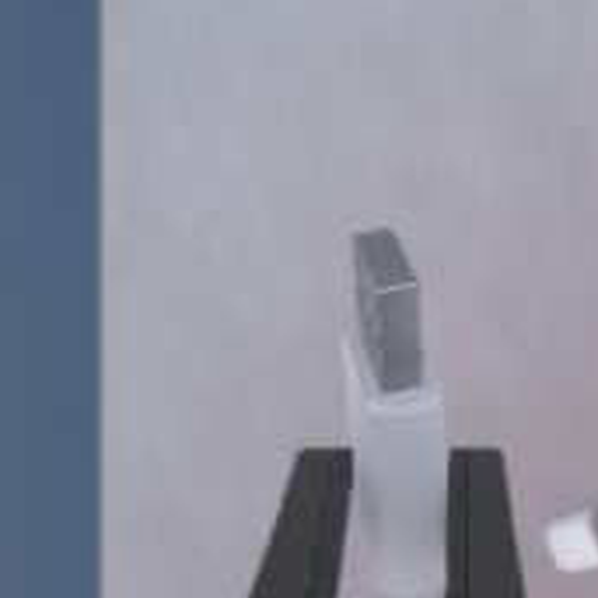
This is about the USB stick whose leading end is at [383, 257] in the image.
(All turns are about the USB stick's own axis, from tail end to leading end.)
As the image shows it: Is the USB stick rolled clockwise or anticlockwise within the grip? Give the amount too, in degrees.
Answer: Anticlockwise, 16°
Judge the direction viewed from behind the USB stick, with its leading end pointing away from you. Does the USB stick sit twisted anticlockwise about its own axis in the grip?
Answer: No
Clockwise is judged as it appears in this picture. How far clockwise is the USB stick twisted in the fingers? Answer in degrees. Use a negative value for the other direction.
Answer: -16
